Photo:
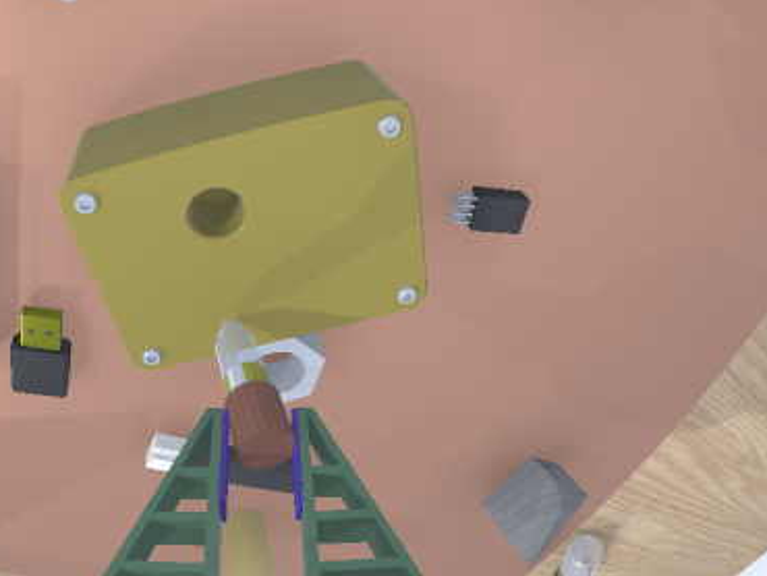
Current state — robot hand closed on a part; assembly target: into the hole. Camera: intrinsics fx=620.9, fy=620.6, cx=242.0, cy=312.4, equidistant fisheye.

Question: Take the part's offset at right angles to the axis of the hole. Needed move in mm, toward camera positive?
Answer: 26.8 mm
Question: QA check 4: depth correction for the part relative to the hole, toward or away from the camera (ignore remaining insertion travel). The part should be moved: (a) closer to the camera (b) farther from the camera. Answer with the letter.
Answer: a
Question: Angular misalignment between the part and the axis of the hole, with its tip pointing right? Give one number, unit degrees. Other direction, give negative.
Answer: -6
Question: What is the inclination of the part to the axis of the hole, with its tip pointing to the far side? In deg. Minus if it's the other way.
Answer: -1
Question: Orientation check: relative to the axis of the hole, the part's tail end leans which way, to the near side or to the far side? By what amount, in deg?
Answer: far side, 1°
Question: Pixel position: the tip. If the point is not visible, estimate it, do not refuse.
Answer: (228, 321)
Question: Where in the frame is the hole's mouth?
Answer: (217, 214)
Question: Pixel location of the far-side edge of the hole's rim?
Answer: (220, 238)
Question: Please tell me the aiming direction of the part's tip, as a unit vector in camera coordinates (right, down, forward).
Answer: [-0.20, -0.60, 0.77]
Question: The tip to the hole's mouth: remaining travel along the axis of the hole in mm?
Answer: 2.4 mm
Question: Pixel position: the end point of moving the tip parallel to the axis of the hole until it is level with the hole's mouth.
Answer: (227, 315)
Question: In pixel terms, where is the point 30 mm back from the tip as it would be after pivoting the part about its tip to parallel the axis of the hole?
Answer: (239, 418)
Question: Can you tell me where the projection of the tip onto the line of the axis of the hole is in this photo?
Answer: (218, 220)
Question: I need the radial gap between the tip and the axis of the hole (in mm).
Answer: 26.8 mm
